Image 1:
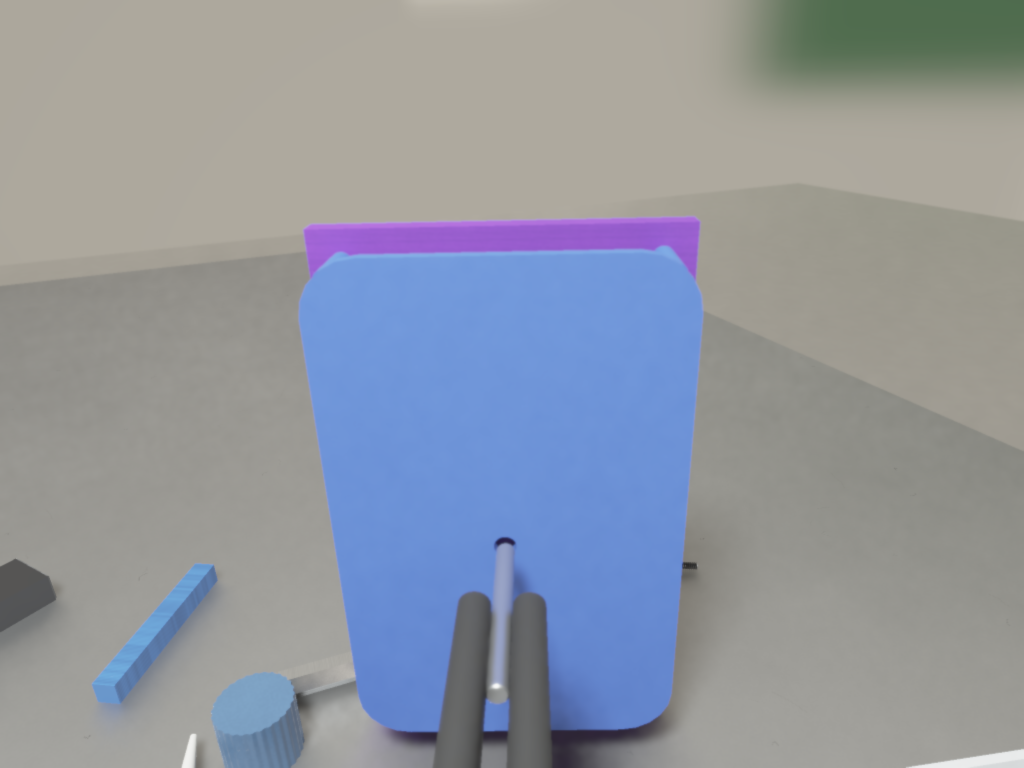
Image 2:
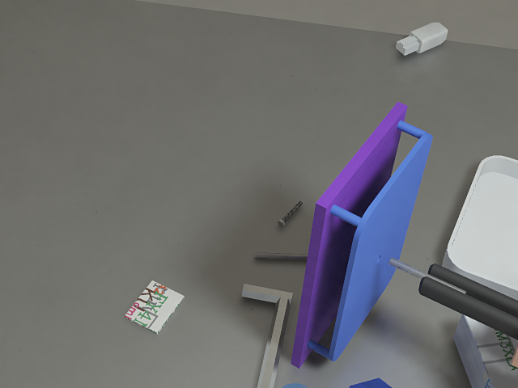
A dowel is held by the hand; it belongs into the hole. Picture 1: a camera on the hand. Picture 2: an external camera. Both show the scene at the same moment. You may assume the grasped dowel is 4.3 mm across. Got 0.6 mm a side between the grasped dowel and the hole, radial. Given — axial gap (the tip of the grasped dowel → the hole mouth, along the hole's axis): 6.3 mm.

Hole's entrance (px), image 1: (505,546)
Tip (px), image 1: (505,550)
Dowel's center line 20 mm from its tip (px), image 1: (502,604)
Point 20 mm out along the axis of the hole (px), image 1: (502,602)
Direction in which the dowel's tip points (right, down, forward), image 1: [0.00, -0.35, 0.94]
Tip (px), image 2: (390,260)
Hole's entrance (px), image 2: (378,259)
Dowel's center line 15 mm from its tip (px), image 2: (414,271)
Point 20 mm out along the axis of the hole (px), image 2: (410,275)
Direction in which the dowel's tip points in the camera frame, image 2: [-0.84, -0.39, 0.37]
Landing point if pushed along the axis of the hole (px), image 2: (380,255)
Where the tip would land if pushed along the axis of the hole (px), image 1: (506,534)

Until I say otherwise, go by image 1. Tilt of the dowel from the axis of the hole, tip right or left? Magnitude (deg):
0°

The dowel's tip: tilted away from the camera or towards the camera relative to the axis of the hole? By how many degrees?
4° away

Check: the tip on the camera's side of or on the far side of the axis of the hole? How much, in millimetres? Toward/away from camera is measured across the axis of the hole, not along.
3.4 mm to the camera's side
